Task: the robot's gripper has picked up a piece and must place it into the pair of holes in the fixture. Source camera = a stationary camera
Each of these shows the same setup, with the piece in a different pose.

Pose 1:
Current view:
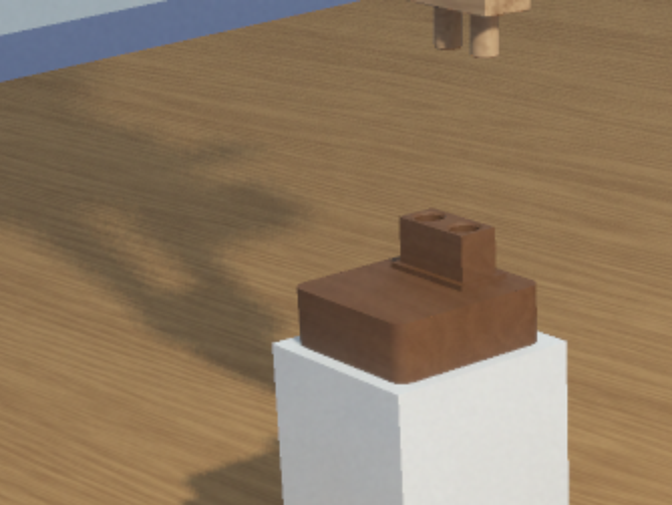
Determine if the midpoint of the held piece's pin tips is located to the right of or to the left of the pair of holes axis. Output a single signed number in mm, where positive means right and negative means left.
7
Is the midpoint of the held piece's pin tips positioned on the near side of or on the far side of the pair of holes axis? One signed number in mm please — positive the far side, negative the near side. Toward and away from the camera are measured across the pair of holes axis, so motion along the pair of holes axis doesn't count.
-2
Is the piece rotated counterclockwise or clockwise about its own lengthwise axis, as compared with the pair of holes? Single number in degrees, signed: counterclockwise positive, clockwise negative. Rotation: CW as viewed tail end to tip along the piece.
0
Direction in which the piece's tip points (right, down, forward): [0.01, 0.92, 0.38]

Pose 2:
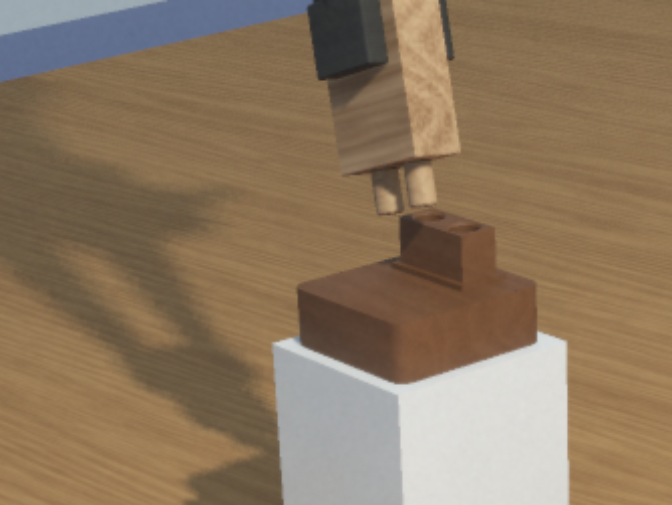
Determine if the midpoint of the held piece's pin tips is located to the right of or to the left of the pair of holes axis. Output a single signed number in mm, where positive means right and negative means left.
-11
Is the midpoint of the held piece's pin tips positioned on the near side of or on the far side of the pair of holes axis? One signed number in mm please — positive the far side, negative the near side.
-7
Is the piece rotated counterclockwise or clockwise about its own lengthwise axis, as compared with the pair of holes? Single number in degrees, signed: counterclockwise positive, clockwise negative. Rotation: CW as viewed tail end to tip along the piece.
0
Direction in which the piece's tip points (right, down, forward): [0.15, 0.99, 0.07]

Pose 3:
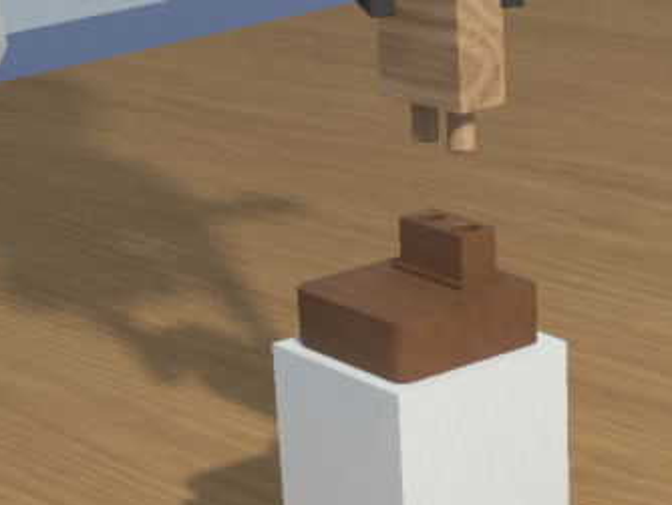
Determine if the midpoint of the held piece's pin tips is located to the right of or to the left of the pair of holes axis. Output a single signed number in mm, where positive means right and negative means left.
0
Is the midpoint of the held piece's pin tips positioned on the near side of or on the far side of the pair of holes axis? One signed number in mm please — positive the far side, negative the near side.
0
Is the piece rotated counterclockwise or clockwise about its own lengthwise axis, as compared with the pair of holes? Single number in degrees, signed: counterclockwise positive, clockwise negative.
0
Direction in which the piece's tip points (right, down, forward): [0.04, 0.92, 0.39]

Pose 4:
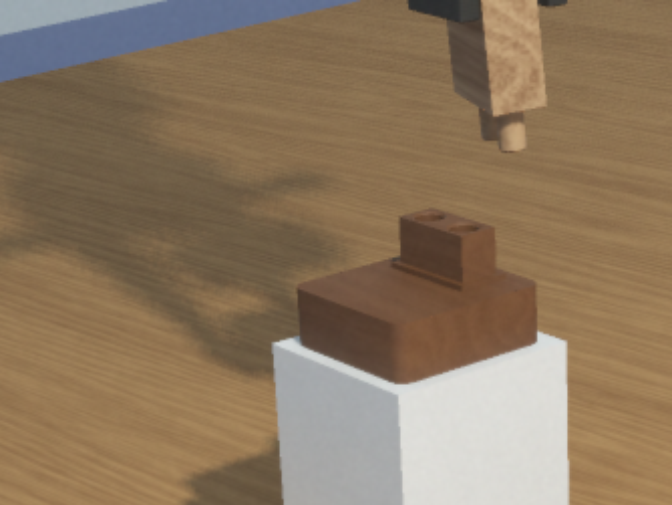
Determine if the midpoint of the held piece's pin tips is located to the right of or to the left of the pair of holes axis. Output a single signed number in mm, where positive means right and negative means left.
18
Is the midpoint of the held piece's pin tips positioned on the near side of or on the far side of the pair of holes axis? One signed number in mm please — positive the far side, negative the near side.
15
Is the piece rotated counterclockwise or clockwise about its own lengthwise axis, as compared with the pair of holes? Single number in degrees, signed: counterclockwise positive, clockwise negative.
-22
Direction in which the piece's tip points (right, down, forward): [0.11, 0.91, 0.40]

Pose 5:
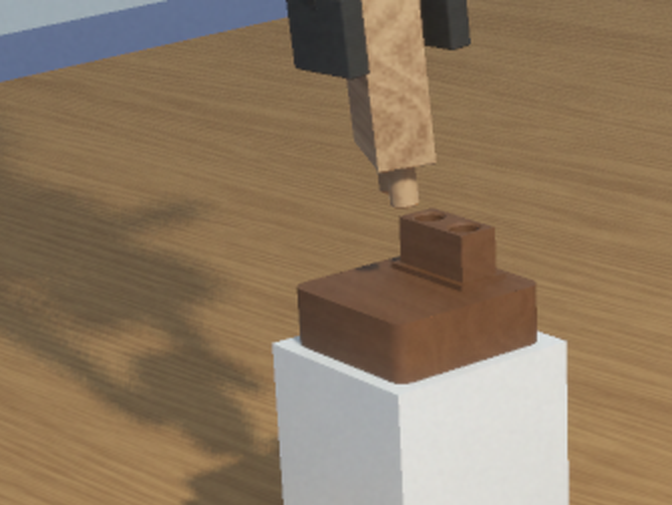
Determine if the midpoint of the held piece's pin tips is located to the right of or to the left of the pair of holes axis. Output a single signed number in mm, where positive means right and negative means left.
-14
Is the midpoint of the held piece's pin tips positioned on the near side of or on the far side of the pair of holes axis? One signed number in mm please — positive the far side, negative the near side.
-13
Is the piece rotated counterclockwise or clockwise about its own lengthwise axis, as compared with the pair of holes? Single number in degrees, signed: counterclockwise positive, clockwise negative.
-27
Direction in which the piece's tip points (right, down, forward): [0.10, 0.91, 0.40]
